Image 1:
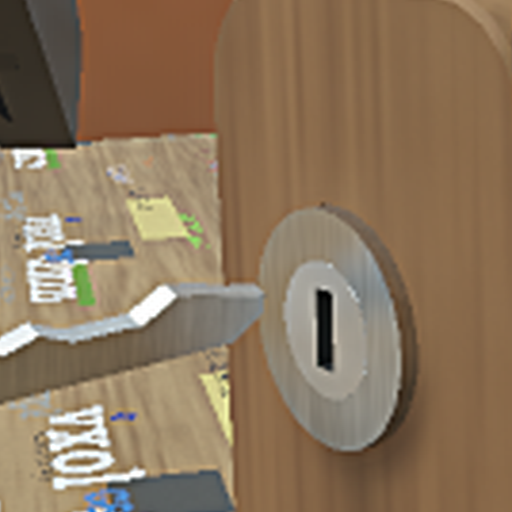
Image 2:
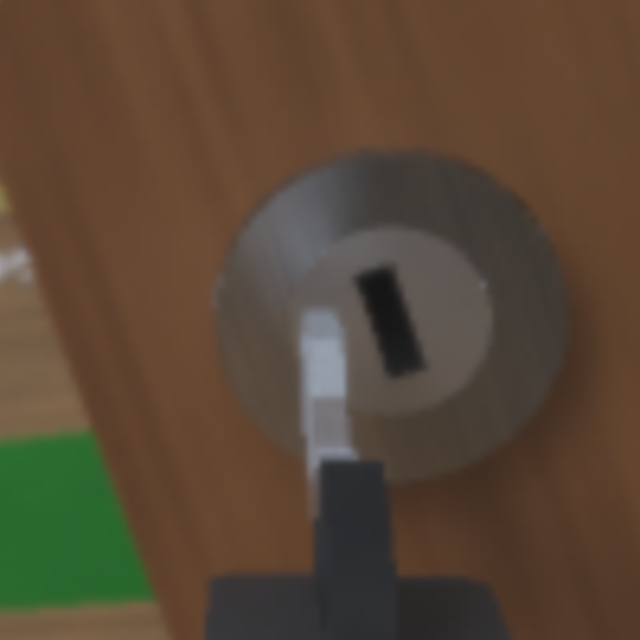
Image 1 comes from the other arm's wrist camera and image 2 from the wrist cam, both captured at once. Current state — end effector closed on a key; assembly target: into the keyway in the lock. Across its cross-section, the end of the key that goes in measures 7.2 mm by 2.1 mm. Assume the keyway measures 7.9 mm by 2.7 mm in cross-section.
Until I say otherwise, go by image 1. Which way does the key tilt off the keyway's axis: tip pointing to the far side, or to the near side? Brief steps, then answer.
Tip at (257, 298)
20 mm back along its center line: (65, 346)
If it were straight, that would be at (67, 339)
The difference has a component of 3.8 px to the far side
At about 4.84 px/mm, that's 3.8 / 4.84 = 0.8 mm
Its rear end leans asin(0.8 / 20) = 2° that way, so its tip points to the near side
Answer: Near side

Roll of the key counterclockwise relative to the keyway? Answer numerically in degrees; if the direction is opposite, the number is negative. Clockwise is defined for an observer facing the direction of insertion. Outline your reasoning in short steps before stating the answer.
Across its tip, its midline runs from (256, 308) to (259, 289)
Matched to the keyway, that would run from (258, 310) to (257, 287)
So it's rolled about 19° clockwise
Answer: -19

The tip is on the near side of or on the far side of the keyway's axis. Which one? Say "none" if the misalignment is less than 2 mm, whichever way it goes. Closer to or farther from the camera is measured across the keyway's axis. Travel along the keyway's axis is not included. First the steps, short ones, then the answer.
Image 1: tip at (257, 298), keyway at (325, 330)
Image 2: tip at (318, 325), keyway at (390, 321)
Let g be the gap along the axis, d the offset away from image 1's camera, and s the offset downward in image 1
s ≈ -4.2 mm
In image 1 it looks 5.5 mm out along the axis: 0.84 g + 0.55 d + 0.01 s = 5.5
In image 2 it looks -4.5 mm across the axis (right is positive): -0.91 d + 0.42 s = -4.5
Solving: g = 4.6 mm, d = 3.0 mm
Answer: Far side

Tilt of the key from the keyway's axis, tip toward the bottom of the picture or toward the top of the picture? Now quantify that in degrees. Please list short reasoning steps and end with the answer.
Tip at (257, 298)
20 mm back along its center line: (65, 346)
If it were straight, that would be at (67, 339)
The difference has a component of 7.1 px toward the bottom of the picture
At about 11.36 px/mm, that's 7.1 / 11.36 = 0.6 mm
Its rear end leans asin(0.6 / 20) = 2° that way, so its tip points toward the top of the picture
Answer: Up, 2°

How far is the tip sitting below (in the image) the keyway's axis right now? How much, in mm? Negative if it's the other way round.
-4.2

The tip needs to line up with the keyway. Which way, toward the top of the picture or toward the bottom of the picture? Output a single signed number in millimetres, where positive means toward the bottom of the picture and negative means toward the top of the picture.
+4.2
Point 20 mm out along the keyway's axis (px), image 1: (139, 372)
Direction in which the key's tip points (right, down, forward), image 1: [0.84, -0.20, 0.51]
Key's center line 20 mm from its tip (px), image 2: (331, 466)
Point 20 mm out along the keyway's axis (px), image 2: (416, 444)
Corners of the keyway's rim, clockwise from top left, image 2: (352, 274), (392, 262), (427, 368), (389, 380)
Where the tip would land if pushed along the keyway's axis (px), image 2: (315, 299)
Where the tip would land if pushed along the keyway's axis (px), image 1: (298, 290)

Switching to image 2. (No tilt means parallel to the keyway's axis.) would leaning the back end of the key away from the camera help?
no

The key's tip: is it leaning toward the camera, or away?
toward
